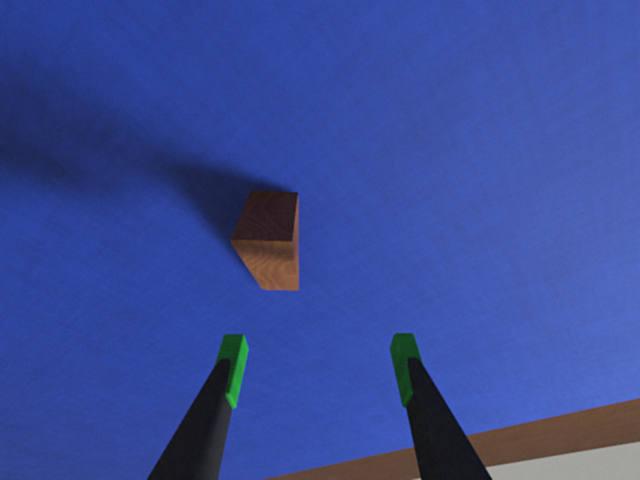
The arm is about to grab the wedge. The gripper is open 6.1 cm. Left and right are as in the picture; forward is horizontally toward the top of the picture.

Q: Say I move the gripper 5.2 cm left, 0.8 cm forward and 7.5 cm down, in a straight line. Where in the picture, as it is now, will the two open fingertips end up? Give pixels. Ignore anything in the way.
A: [185, 224] and [283, 224]

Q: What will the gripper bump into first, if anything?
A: The wedge

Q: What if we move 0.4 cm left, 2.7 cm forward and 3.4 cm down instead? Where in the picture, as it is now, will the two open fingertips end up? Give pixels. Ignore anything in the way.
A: [243, 240] and [376, 240]

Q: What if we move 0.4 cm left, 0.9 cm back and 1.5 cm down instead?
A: [248, 324] and [373, 323]

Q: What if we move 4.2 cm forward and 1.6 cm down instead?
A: [237, 240] and [400, 240]

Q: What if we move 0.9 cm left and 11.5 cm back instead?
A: [261, 435] and [350, 434]
